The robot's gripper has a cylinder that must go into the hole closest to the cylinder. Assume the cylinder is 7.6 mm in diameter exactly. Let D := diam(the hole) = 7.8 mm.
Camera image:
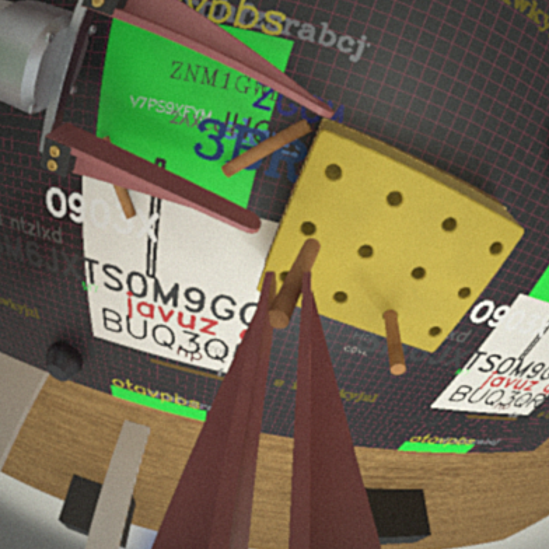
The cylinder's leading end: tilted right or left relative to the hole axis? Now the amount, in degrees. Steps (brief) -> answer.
Leading end at (312, 245)
50 mm back along its center line: (279, 315)
If it were straight, that would be at (300, 320)
The difference has a component of 21.9 px left
At about 3.1 px/mm, that's 21.9 / 3.1 = 7.1 mm
Its tail end leans asin(7.1 / 50) = 8° that way, so its leading end points right
=> Right, 8°

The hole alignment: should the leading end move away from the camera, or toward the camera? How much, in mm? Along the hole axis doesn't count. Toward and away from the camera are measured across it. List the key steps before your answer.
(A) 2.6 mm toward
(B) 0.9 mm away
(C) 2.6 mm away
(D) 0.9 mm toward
Leading end at (312, 245), hole at (307, 228)
Gap along the axis ≈ 20.8 mm
Pushed straight in, it lands at (315, 225)
Its miss has a component of 4.8 px toward the camera
Scale that way ≈ 1.83 px/mm
Offset = 4.8 / 1.83 = 2.6 mm
=> C
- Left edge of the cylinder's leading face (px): (303, 243)
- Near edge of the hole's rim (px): (309, 221)
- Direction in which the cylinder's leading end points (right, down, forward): [0.20, -0.51, 0.84]
